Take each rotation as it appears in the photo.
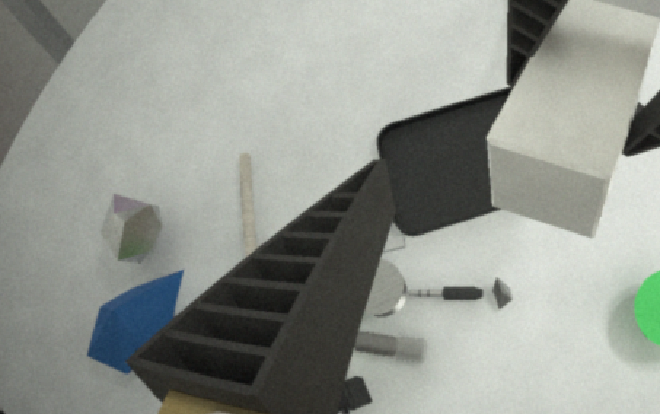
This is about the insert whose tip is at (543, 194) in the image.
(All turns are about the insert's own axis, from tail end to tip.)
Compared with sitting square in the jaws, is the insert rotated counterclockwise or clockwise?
Counterclockwise
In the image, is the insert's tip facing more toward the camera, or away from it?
Toward
